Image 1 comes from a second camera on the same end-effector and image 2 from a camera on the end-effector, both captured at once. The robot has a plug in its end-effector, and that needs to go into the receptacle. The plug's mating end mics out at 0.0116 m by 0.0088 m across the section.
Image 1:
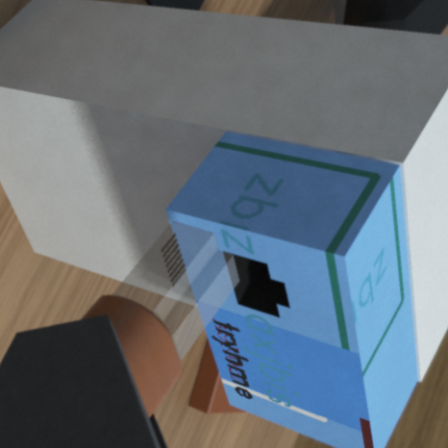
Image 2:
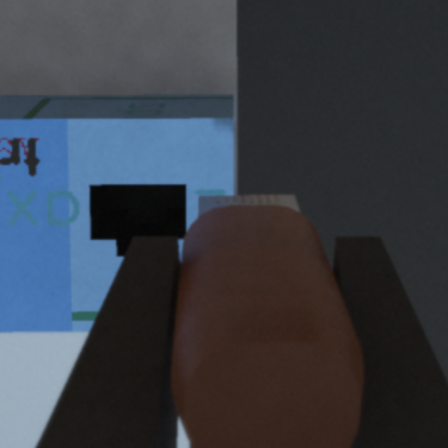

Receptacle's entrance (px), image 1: (251, 284)
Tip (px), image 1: (202, 256)
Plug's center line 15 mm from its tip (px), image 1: (141, 334)
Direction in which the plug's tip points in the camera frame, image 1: [0.59, -0.65, 0.49]
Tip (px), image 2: (246, 221)
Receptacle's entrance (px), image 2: (138, 212)
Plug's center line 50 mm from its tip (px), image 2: (269, 390)
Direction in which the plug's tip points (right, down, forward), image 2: [-0.04, -0.11, 0.99]
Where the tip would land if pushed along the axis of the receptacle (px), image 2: (245, 204)
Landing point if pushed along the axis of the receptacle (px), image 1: (229, 218)

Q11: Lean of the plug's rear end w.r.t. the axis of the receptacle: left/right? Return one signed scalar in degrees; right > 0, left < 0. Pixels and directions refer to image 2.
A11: 1.2

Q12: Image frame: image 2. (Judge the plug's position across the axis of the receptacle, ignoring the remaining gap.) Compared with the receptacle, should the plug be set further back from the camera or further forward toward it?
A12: Further back

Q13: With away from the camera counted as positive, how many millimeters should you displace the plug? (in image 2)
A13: 3.0 mm

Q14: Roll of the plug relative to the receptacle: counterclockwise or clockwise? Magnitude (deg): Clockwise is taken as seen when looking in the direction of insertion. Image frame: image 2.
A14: 0.0 degrees

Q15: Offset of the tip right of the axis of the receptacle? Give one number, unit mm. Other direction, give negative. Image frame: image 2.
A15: 13.6

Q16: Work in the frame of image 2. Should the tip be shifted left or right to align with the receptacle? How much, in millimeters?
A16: Left, 13.6 mm

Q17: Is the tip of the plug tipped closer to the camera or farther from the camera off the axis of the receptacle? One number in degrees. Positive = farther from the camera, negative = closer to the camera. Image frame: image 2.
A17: 1.5
